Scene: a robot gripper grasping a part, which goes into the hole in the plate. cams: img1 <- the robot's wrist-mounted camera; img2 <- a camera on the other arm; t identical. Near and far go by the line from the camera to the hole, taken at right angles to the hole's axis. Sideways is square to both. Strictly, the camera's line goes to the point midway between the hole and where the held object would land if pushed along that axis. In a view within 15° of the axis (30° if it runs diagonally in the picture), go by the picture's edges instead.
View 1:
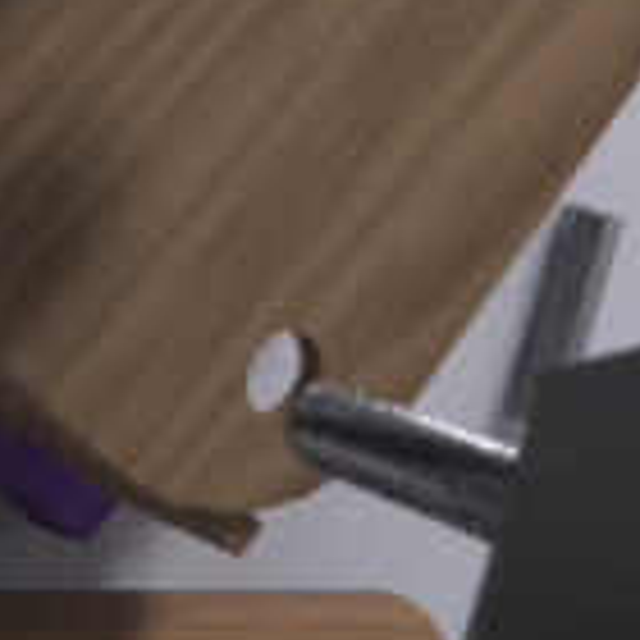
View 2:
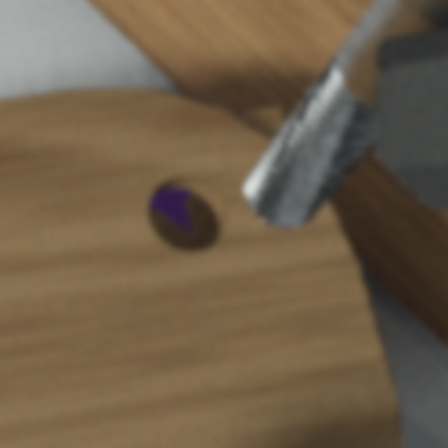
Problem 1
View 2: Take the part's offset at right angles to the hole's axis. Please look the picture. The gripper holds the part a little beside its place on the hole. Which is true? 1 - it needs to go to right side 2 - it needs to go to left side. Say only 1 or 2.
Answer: 2
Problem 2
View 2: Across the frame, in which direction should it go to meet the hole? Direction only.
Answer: left
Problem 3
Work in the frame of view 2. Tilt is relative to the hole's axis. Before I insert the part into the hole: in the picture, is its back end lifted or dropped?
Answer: Lifted
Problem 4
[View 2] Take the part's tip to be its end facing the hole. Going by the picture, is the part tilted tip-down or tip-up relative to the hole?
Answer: tip-down
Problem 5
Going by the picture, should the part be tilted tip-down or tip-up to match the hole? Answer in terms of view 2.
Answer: tip-up
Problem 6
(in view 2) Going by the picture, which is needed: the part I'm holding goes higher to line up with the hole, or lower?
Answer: higher
